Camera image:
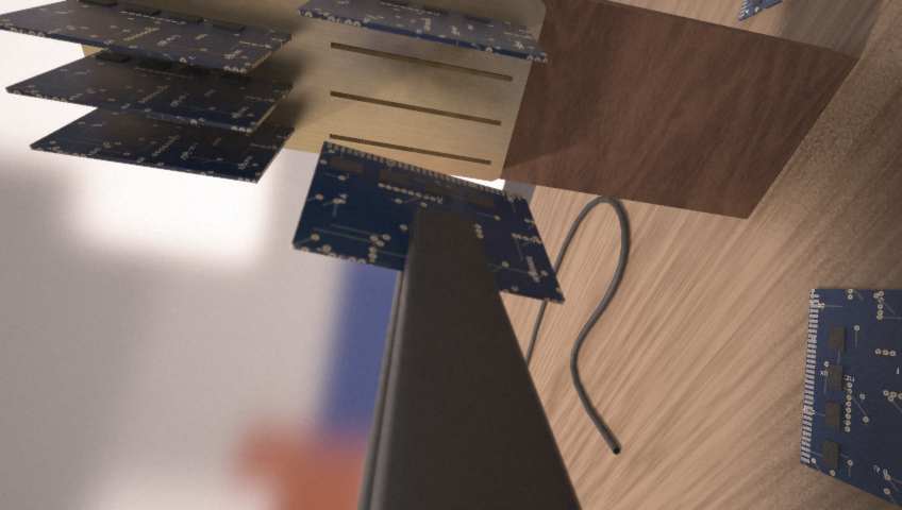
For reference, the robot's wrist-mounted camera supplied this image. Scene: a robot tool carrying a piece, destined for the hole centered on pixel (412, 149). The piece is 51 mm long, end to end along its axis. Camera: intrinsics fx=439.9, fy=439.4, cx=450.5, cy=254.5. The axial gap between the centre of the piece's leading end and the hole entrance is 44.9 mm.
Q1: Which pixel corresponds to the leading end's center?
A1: [430, 172]
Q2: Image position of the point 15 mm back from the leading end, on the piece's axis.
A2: [432, 196]
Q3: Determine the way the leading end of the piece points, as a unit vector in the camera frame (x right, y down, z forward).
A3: [-0.08, -0.64, 0.76]
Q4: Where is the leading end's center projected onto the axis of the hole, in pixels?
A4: [403, 204]
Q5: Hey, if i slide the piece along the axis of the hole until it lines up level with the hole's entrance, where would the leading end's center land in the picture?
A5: [433, 121]
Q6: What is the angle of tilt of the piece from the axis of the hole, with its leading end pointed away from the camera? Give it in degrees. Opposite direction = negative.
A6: -2
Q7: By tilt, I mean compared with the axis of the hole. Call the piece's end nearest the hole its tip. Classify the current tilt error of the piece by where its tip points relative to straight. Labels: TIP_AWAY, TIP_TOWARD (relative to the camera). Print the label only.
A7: TIP_TOWARD
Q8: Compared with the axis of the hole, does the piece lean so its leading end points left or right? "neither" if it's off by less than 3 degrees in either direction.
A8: Left
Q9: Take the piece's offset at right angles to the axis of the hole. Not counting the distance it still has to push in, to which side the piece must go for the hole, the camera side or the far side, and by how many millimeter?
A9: To the far side, 13.4 mm.
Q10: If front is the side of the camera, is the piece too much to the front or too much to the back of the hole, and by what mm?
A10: Too much to the front, 13.4 mm.
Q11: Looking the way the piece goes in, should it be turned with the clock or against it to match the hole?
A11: Against it
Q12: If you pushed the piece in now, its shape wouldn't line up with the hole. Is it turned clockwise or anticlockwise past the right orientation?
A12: It's turned clockwise past it.
